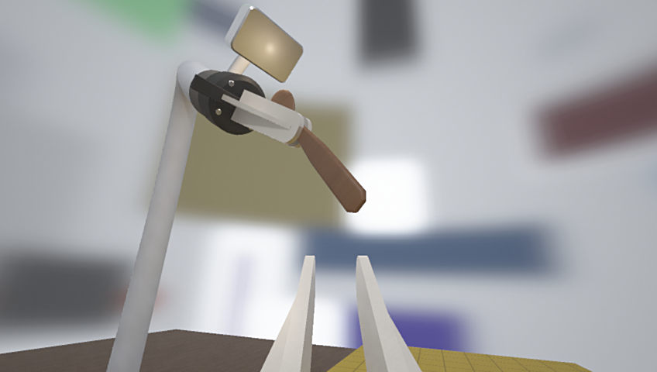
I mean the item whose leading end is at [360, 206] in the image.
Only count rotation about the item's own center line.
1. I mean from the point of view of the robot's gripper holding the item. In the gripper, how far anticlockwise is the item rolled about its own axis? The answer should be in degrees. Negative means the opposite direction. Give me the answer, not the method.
-4
